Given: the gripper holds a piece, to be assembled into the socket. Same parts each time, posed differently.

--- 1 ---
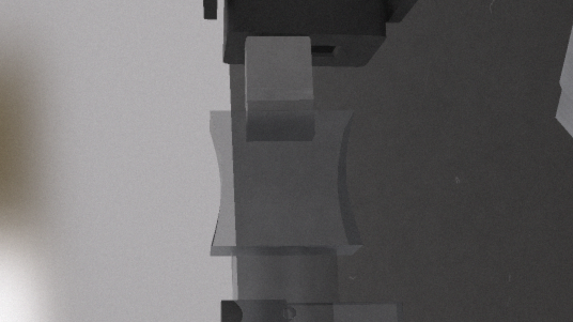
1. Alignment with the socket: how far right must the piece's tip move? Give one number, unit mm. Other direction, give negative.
4.2

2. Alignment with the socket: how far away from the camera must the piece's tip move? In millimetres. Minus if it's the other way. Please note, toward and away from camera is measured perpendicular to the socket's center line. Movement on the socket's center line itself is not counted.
8.9

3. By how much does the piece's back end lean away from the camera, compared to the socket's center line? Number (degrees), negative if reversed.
-4

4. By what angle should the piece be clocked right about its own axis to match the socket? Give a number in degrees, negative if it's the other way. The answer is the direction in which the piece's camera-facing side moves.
1

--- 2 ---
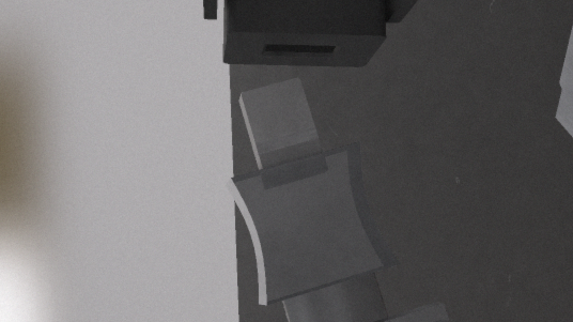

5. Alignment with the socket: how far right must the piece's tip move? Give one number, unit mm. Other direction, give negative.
5.9

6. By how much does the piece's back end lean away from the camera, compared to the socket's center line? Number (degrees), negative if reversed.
4

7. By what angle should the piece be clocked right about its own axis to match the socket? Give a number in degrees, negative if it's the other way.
-2

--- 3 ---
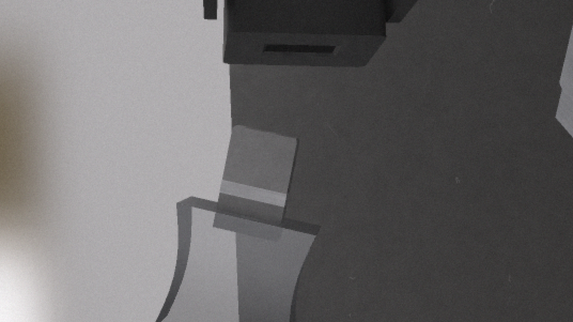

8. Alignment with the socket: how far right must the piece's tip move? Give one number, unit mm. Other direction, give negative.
6.0

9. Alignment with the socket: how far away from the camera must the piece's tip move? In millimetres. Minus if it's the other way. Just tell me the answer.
7.8

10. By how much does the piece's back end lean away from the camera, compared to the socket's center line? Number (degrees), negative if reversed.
14

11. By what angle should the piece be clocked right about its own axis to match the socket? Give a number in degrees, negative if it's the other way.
12

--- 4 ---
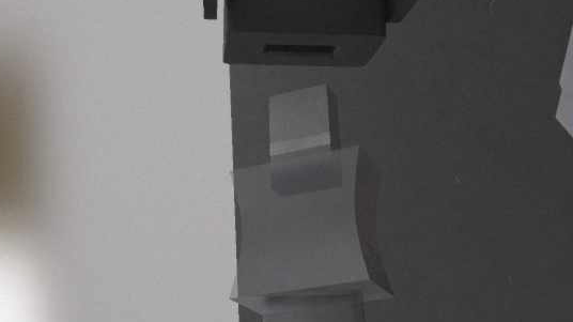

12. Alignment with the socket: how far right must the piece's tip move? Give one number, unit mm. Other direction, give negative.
-0.3

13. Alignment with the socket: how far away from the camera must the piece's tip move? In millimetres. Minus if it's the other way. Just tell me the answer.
1.8

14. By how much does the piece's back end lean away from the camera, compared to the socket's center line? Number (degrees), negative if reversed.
-14

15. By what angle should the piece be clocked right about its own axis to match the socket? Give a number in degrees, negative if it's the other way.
30

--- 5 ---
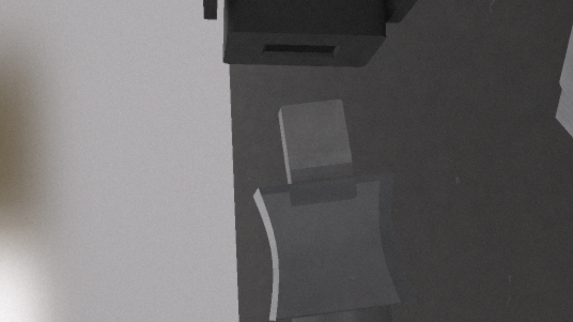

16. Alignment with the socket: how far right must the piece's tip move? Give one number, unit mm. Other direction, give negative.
-1.5

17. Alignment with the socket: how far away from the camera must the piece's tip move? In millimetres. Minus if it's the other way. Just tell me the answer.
-0.7

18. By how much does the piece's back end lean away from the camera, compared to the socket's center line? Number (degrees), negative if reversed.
1

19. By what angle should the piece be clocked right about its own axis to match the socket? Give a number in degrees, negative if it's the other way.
0

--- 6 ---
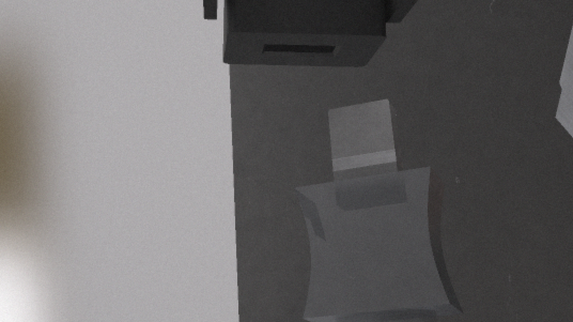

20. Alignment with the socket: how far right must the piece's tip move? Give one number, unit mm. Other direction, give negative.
-10.8

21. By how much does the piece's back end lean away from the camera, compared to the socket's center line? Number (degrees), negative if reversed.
-9

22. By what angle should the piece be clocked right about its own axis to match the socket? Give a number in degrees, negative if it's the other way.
26

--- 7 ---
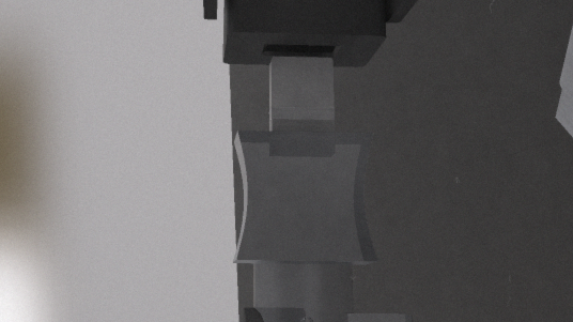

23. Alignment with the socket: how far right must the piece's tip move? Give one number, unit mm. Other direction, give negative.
0.0

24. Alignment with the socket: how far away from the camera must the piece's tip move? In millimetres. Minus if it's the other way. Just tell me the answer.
0.0

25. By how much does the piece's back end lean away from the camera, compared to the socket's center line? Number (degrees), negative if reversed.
0

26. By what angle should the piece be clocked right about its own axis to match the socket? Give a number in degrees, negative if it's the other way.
0

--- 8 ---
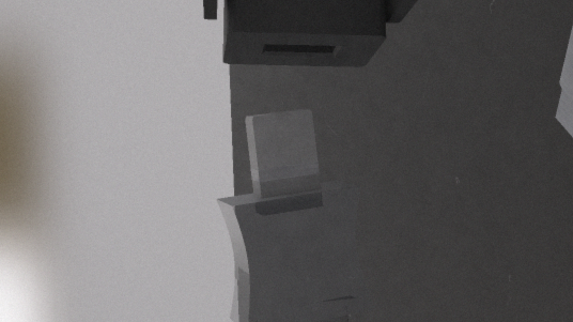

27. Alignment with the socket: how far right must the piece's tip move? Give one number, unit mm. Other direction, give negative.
4.2

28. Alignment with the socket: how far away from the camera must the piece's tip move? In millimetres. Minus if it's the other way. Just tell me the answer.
0.5

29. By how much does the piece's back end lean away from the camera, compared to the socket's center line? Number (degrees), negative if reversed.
15

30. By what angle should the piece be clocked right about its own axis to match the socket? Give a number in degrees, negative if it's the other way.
-11
